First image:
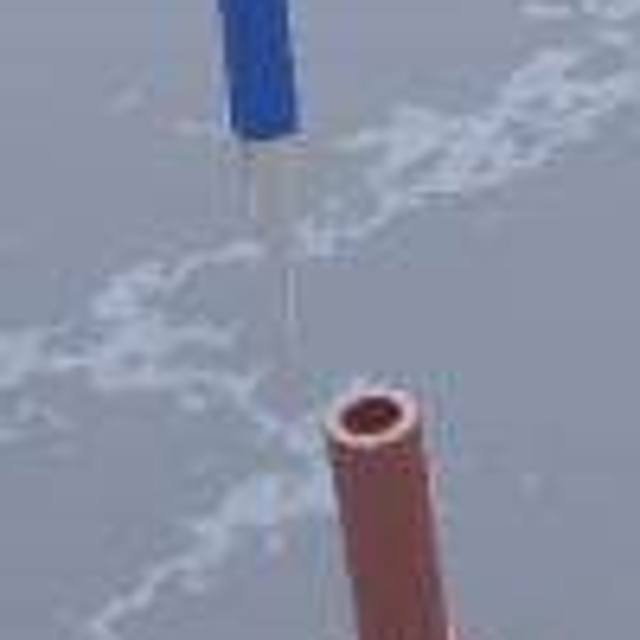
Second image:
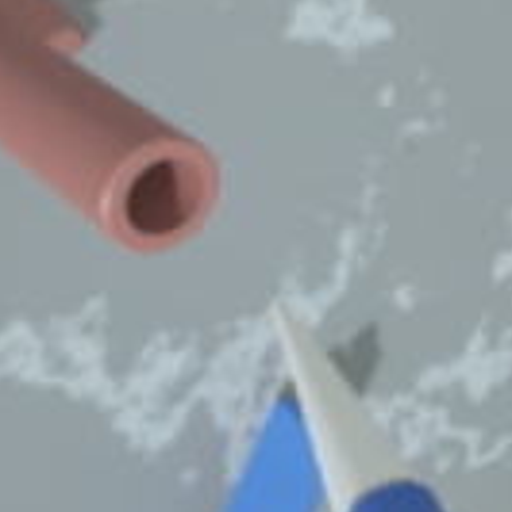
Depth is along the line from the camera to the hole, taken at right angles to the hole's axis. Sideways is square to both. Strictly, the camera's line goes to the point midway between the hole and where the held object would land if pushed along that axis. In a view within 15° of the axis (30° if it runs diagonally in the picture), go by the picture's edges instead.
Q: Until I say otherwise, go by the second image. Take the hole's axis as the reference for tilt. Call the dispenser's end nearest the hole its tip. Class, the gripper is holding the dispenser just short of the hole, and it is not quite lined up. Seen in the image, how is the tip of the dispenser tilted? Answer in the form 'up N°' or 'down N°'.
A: up 15.9°
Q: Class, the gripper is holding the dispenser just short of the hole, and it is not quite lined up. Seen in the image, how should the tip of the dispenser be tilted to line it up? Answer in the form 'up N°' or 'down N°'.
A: down 15.9°
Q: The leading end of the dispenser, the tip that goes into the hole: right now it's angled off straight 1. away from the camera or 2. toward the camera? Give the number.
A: 1
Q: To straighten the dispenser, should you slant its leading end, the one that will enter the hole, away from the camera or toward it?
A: toward
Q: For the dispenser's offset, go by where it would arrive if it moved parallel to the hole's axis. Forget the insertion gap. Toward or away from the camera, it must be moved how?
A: Toward the camera
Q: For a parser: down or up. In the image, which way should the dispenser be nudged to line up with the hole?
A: up
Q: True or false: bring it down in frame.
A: False
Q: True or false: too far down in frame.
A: True
